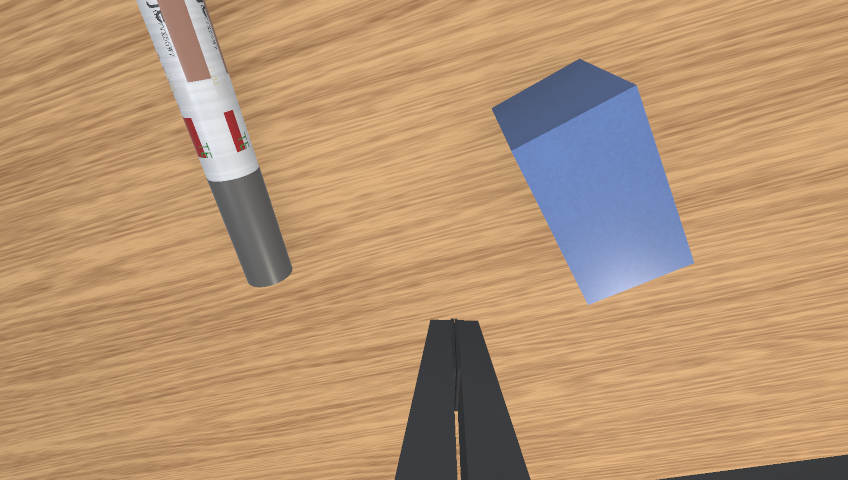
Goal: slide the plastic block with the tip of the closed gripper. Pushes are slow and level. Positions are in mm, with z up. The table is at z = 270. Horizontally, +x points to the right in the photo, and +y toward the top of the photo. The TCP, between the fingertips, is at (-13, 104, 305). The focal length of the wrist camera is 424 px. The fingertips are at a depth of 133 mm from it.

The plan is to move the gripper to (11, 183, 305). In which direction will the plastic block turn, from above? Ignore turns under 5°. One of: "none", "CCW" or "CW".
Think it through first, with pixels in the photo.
The push goes from (453, 339) to (572, 68).
In the photo, it goes mostly up.
The center of mass is at (583, 178). Projected to the push's height, it's at (601, 200).
The push's line passes left of the center of mass.
Pushing up, left of the center of mass, turns it clockwise.
Answer: CW

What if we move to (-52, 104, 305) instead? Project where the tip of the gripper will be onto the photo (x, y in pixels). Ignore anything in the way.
(328, 336)

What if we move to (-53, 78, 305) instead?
(334, 391)

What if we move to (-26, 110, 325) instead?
(405, 371)

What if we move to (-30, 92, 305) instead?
(397, 365)
